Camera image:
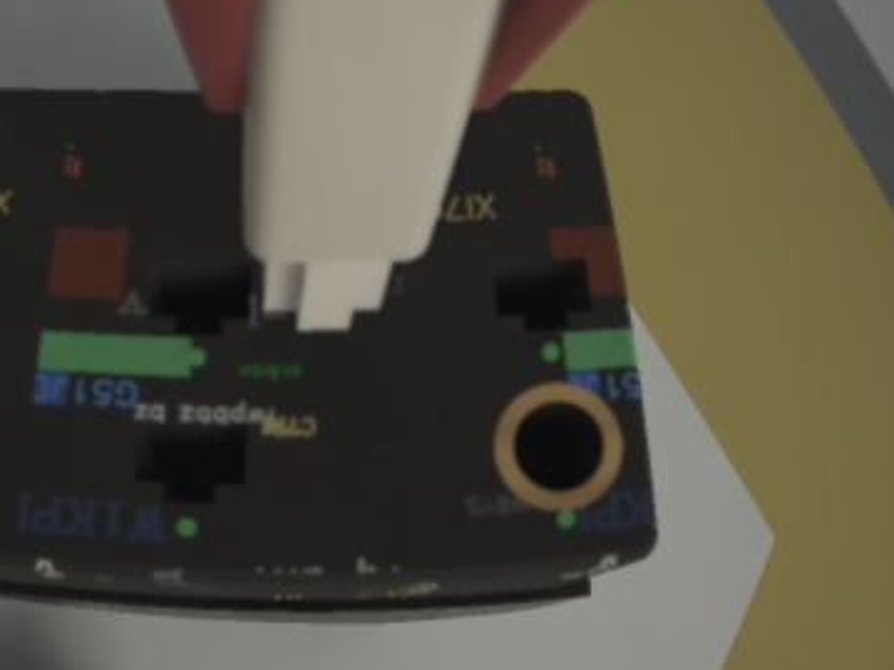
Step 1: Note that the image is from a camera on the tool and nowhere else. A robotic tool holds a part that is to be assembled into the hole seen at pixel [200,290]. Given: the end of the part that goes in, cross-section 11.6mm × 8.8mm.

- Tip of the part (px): (319, 283)
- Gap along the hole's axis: 13.8 mm
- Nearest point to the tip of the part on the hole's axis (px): (190, 241)
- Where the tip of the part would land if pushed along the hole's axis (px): (315, 328)
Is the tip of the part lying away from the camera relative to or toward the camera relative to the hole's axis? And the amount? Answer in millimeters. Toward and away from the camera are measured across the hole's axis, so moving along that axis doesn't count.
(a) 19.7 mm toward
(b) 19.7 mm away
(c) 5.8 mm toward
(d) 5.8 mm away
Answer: c
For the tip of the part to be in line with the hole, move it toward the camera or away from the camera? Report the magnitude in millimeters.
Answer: 5.8 mm away
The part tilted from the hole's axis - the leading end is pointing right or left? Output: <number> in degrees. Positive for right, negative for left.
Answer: -3
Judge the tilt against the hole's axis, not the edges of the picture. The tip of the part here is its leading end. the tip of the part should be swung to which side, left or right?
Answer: right
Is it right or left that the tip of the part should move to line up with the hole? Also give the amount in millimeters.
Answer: 13.2 mm left
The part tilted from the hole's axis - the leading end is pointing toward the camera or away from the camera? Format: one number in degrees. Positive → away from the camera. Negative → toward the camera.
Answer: -7
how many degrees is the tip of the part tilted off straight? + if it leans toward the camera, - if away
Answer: +7°
